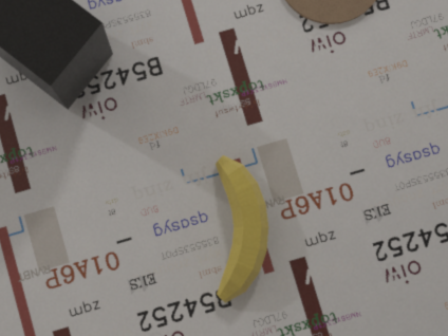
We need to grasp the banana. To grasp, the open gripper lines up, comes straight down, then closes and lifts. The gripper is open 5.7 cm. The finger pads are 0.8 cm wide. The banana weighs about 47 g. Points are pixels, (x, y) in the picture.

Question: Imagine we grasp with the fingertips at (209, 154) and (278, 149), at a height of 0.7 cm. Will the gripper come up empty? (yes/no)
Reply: yes
